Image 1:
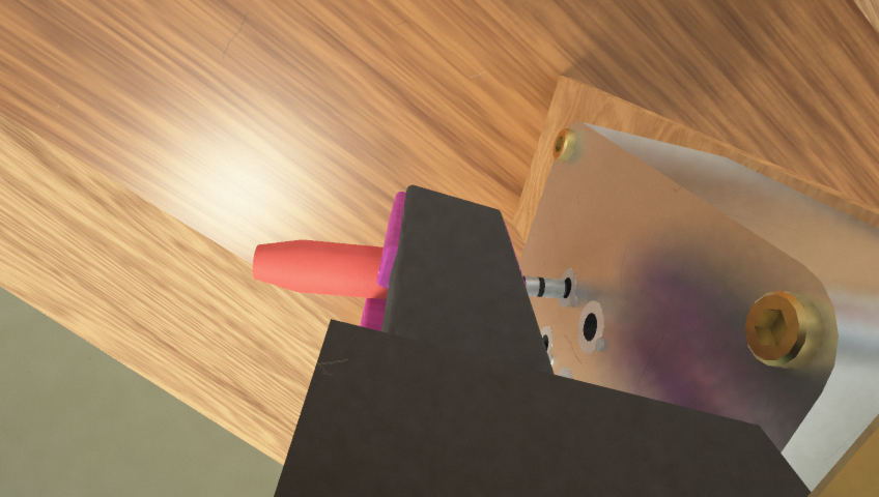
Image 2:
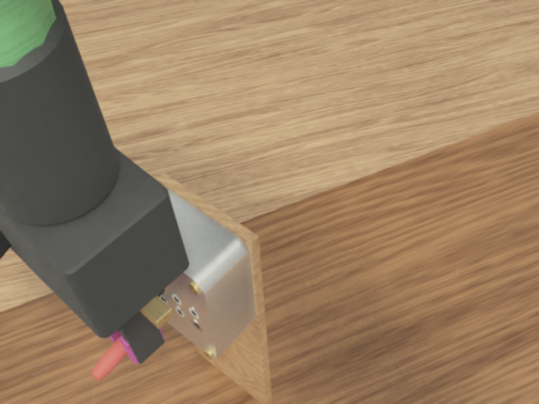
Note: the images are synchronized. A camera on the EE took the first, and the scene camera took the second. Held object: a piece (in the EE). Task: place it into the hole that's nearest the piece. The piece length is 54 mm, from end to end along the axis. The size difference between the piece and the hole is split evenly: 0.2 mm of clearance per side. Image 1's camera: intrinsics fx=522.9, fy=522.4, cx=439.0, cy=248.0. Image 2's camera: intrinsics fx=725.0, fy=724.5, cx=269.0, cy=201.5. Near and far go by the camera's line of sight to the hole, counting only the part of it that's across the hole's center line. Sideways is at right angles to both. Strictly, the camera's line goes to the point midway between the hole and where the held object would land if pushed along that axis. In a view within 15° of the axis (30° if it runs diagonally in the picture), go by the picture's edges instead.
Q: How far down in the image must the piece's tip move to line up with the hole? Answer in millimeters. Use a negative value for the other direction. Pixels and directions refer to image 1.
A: 0
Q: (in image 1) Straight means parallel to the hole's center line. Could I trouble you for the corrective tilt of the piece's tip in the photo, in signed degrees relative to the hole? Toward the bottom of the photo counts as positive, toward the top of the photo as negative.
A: +5°
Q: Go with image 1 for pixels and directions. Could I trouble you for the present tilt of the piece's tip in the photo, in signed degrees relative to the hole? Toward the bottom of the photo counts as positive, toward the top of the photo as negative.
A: -5°
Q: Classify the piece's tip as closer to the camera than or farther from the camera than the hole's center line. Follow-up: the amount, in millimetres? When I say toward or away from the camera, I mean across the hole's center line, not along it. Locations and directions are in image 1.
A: 0 mm
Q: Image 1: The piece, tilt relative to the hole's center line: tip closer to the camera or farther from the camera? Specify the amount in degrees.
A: 2° closer
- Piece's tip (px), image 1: [564, 289]
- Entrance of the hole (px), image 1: [566, 287]
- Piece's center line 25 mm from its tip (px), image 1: [426, 276]
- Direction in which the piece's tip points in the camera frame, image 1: [0.99, 0.10, 0.13]
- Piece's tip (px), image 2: [163, 300]
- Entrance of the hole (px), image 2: [163, 299]
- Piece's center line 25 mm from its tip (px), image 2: [132, 334]
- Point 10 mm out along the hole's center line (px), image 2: [150, 311]
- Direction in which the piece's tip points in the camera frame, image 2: [0.57, -0.65, 0.50]
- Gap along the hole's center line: 0 mm
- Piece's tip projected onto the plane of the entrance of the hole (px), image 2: [164, 300]
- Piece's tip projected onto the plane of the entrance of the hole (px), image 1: [565, 289]
